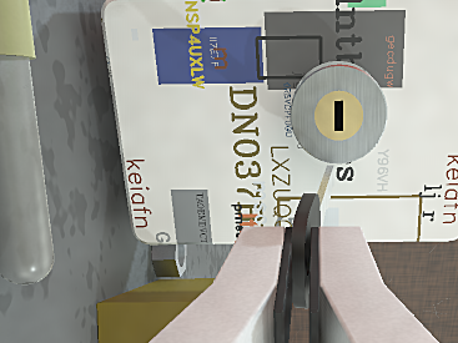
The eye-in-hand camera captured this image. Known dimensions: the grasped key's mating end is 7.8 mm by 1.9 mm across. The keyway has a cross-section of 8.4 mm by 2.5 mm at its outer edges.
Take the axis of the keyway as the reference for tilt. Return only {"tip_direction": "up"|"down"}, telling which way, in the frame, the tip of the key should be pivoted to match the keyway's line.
{"tip_direction": "down"}
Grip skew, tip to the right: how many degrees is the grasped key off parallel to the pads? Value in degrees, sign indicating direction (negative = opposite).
9
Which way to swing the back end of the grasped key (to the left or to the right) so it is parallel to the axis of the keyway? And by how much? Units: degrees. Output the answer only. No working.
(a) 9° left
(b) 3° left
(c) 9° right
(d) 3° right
c
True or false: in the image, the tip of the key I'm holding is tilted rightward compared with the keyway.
True
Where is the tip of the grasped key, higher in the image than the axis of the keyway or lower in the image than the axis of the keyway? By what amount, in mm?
lower, 16.4 mm
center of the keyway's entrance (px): (338, 115)
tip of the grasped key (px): (331, 174)
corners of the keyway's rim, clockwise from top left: (334, 100), (343, 100), (343, 130), (334, 130)
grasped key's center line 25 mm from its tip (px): (319, 211)
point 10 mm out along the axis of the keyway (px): (340, 121)
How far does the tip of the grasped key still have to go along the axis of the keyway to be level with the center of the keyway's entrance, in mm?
Can't tell exactly from nearly end-on: roughly 0 to 12 mm. A look from the side would help.
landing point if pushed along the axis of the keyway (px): (331, 172)
